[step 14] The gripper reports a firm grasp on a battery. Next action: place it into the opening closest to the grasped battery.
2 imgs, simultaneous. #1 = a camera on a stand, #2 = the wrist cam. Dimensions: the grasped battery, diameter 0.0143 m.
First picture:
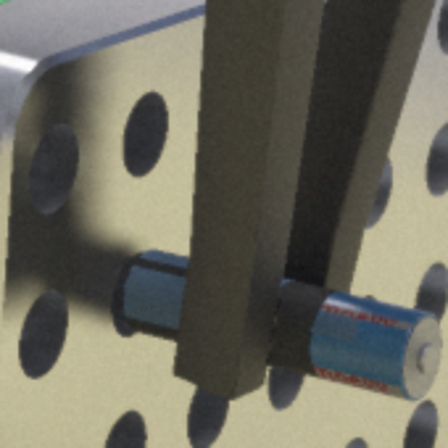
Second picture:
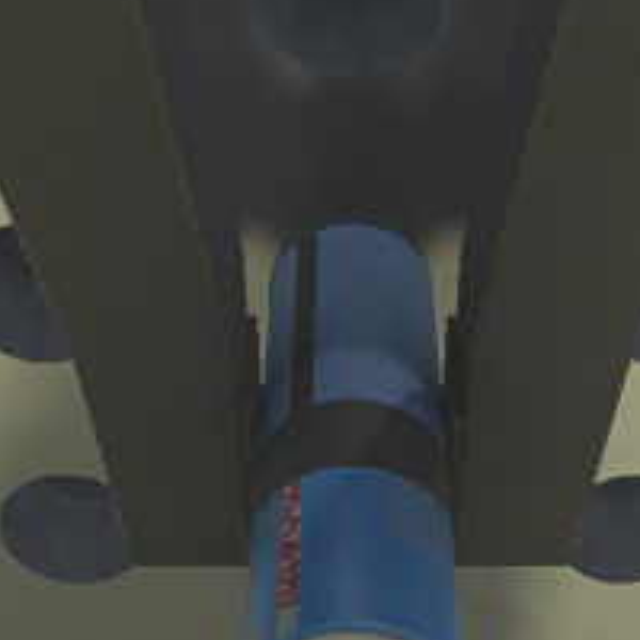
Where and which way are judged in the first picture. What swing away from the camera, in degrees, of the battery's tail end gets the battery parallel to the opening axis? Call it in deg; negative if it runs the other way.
1
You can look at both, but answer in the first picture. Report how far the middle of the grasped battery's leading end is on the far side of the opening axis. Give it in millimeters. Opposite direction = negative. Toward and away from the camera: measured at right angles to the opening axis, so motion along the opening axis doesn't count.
0
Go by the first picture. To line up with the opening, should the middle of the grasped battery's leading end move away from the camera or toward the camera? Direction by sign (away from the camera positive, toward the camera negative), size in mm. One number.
0
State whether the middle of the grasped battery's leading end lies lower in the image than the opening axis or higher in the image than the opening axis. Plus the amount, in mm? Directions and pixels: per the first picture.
1 mm higher
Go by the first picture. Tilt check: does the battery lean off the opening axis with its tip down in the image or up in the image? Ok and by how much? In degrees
2° down
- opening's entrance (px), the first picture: [134, 295]
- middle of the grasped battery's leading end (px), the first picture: [144, 290]
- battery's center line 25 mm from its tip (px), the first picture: [279, 323]
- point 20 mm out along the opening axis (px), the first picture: [241, 325]
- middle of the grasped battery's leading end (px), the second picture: [351, 295]
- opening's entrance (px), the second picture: [350, 295]
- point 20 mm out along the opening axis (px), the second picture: [350, 435]
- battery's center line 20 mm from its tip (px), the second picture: [351, 428]
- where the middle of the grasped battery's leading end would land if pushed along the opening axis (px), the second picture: [351, 284]
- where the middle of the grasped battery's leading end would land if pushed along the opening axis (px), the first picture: [135, 287]
